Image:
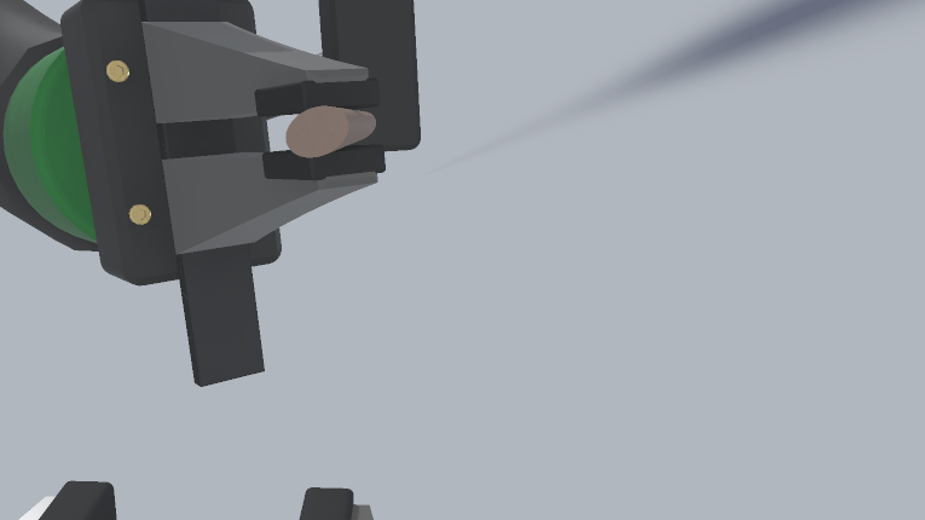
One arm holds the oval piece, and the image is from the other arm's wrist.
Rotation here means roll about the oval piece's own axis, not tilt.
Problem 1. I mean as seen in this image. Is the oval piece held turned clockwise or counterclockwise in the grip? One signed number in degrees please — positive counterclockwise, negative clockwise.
20
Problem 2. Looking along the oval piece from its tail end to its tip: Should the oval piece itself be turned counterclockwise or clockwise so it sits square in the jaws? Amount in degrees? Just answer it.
counterclockwise, 20°
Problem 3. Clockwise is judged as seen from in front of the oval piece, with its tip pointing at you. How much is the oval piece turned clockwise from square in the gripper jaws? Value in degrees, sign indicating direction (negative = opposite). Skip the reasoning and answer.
-20
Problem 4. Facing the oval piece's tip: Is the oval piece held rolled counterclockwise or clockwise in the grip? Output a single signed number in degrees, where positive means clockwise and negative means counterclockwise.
-20
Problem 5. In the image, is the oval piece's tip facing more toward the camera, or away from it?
toward
